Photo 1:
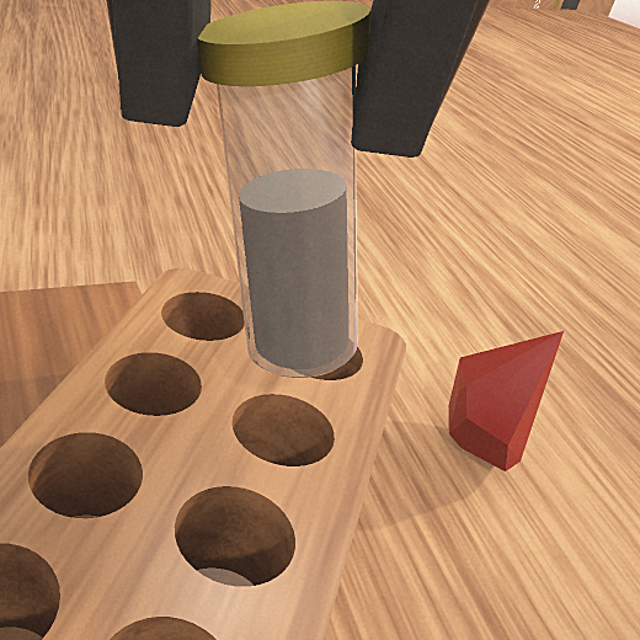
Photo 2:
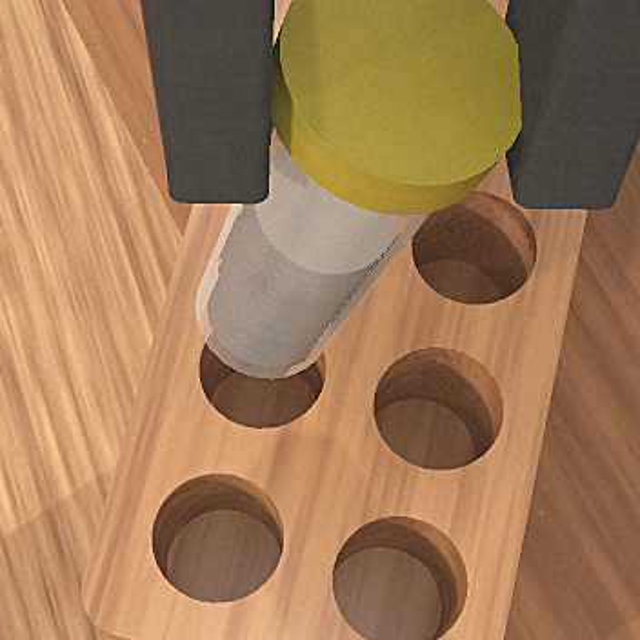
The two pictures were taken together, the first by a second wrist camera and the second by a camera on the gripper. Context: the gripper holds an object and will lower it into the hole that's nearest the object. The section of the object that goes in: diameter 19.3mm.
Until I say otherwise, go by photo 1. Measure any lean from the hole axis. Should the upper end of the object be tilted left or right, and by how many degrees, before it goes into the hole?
Right, 13.8 degrees
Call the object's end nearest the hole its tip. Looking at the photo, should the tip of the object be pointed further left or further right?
It should be pointed further left.
